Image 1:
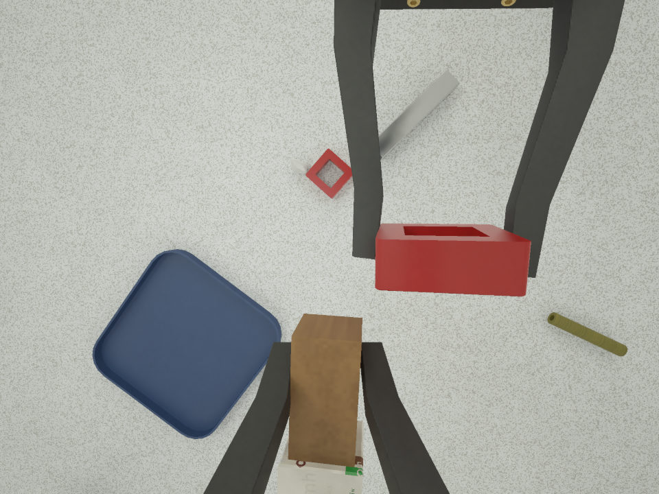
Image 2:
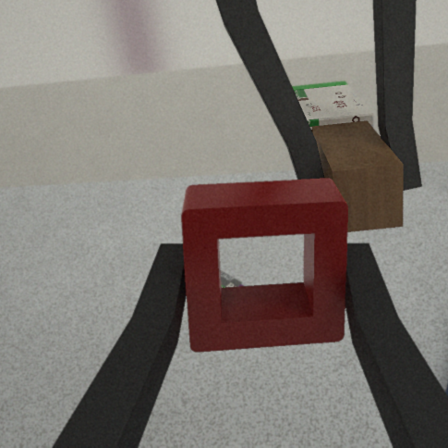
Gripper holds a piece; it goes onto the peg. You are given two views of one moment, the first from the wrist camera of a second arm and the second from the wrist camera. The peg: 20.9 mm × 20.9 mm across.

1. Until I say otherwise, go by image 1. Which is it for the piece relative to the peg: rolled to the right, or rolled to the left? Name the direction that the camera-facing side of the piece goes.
Left

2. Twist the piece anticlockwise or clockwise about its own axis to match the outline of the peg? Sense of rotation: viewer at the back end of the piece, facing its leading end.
Anticlockwise

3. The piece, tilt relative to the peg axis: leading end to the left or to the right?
Right

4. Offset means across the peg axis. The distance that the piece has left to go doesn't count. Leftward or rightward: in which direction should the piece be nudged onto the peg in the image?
Leftward

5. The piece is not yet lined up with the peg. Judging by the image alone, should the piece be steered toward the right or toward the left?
Toward the left

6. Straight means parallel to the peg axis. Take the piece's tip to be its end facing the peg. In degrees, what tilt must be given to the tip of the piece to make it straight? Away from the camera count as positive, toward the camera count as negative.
-3°

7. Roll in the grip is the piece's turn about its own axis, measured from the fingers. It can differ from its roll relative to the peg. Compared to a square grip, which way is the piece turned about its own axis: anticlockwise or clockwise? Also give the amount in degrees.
0°
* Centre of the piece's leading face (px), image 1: x=439, y=275
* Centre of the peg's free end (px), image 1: x=329, y=326
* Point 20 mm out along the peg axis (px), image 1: x=332, y=265
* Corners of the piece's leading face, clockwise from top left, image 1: x=380, y=260, x=488, y=263, x=528, y=297, x=374, y=290
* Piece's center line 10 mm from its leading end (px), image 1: x=440, y=243
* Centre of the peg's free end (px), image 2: x=368, y=199
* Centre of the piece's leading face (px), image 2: x=261, y=247
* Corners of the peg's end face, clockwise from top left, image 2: x=332, y=171, x=403, y=164, x=403, y=226, x=335, y=233
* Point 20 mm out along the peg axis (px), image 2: x=389, y=236
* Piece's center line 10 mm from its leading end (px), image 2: x=265, y=269
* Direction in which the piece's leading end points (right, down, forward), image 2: [-0.08, -0.25, 0.96]
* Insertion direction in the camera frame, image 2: [-0.03, -0.30, 0.95]
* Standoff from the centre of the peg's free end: 19.2 mm
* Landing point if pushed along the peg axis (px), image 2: x=259, y=211
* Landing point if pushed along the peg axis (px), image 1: x=434, y=334
